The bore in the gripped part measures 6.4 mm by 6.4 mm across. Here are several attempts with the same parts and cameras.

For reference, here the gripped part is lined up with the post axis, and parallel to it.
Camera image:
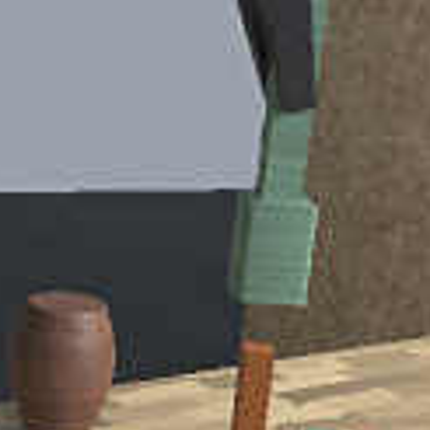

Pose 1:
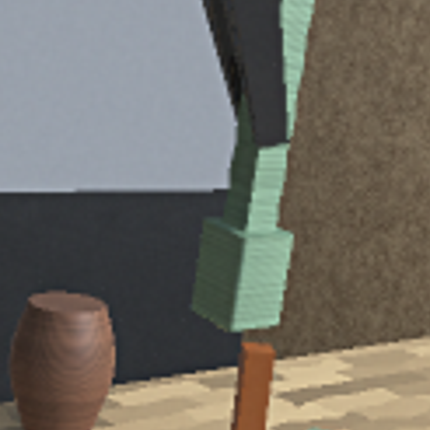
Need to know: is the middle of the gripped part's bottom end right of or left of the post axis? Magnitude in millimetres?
left, 5.7 mm
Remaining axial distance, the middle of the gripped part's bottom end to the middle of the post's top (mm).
3.7 mm

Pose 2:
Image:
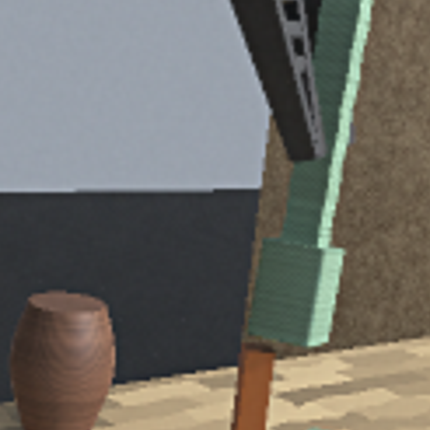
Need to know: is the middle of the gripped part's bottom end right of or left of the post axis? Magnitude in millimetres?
right, 5.7 mm
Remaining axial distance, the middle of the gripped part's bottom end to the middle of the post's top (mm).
2.2 mm
